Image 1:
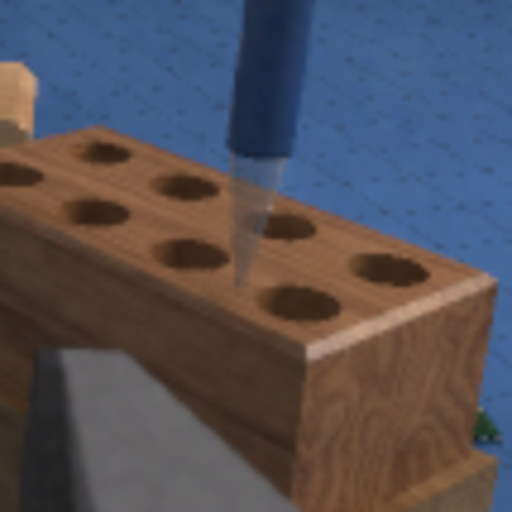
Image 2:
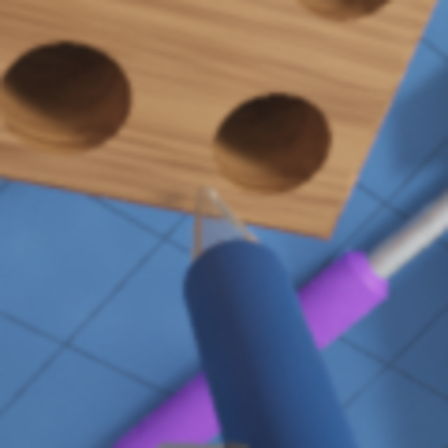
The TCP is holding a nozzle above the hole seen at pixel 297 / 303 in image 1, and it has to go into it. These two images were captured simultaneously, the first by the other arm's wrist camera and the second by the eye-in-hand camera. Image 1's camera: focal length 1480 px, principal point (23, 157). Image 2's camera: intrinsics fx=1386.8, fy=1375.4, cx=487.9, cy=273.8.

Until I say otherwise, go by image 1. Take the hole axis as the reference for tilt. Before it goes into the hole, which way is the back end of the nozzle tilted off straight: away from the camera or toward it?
The back end is tilted 8° away from the camera.
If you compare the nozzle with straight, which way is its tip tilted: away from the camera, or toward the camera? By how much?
Toward the camera, 8 degrees
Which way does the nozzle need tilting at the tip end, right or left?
Right
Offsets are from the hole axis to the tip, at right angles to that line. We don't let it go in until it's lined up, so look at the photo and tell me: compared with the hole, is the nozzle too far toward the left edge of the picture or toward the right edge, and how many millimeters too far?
Toward the left edge, 8.8 mm
